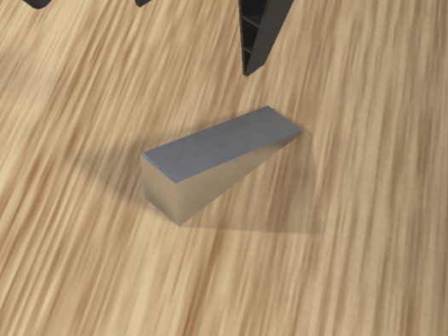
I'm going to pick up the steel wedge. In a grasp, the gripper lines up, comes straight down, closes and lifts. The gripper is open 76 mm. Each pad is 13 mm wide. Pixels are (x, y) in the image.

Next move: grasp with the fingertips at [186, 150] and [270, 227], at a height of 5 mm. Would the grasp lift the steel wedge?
Yes
